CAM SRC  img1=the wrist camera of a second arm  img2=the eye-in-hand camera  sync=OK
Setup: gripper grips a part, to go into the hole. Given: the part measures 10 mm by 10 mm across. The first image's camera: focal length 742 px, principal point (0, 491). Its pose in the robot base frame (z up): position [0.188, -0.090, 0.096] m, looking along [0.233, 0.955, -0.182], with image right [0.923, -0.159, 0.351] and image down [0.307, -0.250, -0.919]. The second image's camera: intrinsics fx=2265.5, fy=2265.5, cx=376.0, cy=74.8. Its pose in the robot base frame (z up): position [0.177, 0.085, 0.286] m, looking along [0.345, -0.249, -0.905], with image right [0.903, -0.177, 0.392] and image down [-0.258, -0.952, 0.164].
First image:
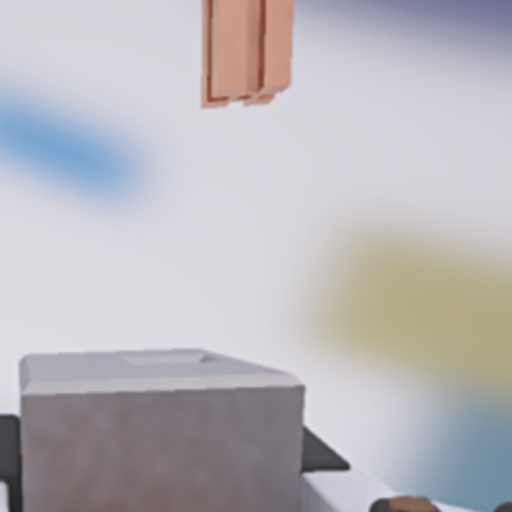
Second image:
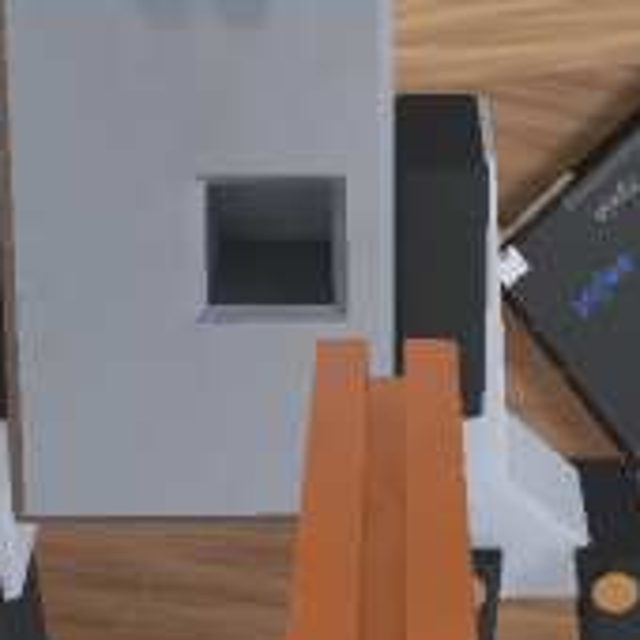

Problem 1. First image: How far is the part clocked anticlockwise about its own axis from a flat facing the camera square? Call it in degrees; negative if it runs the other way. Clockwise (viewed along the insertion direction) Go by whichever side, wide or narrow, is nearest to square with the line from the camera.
16

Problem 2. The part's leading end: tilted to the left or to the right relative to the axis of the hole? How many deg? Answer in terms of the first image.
right, 1 degree

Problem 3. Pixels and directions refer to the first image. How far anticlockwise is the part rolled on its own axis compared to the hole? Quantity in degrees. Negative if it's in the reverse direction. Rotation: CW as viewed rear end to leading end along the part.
0

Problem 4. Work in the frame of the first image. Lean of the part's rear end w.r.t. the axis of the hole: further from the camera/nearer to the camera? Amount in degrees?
further, 1 degree

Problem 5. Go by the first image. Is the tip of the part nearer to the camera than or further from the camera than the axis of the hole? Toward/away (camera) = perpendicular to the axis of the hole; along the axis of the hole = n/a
further

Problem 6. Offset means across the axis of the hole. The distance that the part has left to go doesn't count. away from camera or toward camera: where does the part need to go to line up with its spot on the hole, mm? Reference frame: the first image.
toward camera, 2.9 mm
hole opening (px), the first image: (170, 359)
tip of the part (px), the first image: (244, 97)
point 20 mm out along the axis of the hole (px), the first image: (173, 224)
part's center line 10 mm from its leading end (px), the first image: (245, 20)
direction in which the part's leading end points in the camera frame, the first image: [0.06, 0.97, 0.23]
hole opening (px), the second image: (269, 249)
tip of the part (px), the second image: (386, 404)
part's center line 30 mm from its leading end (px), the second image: (383, 589)
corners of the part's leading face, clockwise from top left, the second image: (317, 339), (456, 339), (454, 469), (318, 468)
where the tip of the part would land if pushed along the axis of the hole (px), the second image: (380, 243)
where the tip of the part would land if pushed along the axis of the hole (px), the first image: (233, 356)
